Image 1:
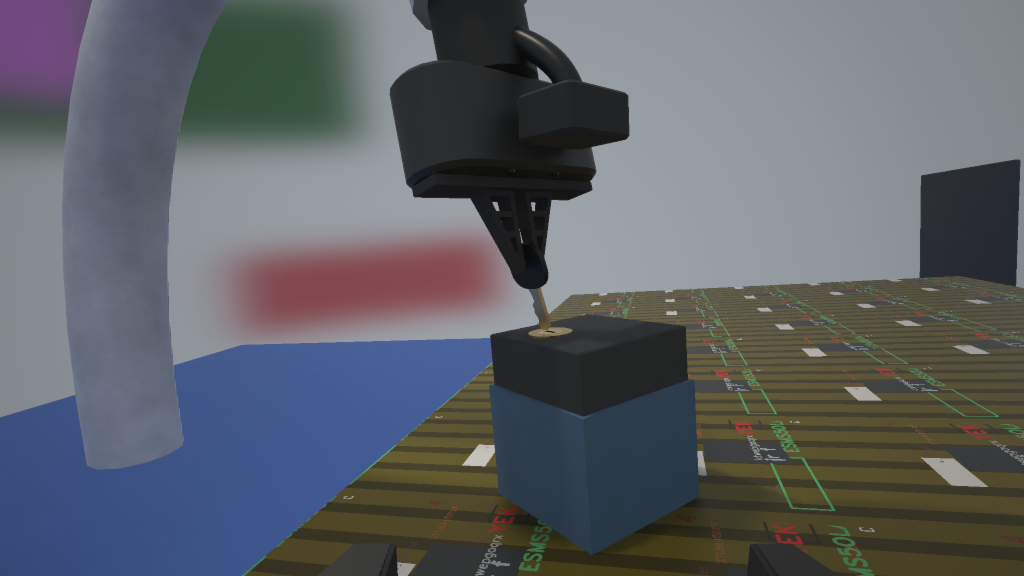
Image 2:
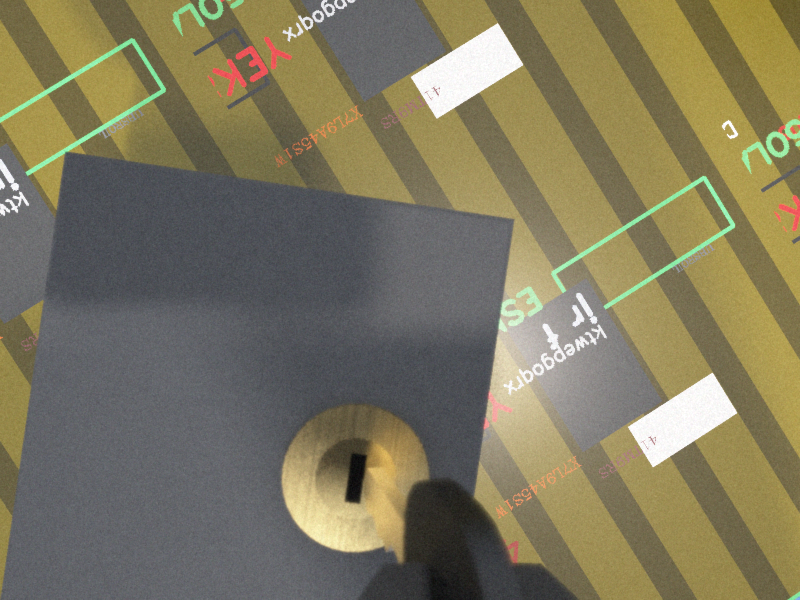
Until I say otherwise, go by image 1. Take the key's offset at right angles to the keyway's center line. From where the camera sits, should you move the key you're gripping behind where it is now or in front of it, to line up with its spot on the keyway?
Behind
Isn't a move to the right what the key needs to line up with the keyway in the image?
Yes
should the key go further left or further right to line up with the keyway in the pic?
further right
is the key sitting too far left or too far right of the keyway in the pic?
too far left
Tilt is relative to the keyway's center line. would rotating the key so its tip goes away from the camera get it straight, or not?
no
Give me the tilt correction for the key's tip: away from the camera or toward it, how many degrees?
Toward the camera, 9°
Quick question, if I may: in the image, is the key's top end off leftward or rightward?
It is off 11° leftward.
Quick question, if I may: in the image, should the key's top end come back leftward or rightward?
It should come back 11° rightward.
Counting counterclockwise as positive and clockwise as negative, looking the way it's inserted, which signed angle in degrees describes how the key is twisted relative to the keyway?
8°
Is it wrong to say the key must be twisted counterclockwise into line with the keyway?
Yes
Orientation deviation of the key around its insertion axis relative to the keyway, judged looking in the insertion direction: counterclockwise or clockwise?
counterclockwise
